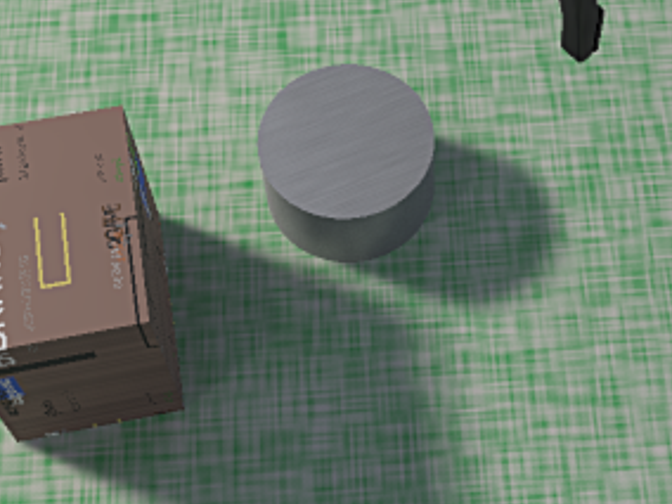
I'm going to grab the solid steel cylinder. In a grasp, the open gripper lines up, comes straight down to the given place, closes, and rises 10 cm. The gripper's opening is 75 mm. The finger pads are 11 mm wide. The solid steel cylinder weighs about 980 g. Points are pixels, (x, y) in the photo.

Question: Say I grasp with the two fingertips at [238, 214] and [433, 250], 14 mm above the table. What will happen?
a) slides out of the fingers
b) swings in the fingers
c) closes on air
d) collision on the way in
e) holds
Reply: a
